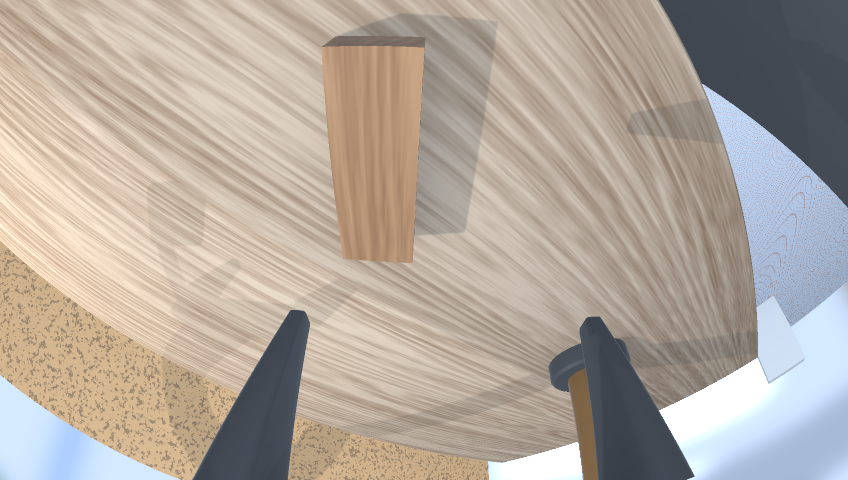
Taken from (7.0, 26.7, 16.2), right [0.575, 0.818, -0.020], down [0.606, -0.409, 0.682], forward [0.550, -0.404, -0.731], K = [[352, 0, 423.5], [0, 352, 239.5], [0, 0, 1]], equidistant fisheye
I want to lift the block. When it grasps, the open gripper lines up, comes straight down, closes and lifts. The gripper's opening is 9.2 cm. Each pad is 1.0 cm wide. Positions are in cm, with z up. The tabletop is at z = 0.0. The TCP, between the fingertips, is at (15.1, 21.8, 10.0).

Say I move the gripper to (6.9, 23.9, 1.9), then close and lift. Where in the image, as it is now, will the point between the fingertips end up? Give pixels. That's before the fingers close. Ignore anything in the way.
(370, 12)

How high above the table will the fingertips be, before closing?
1.9 cm

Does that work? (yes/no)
no
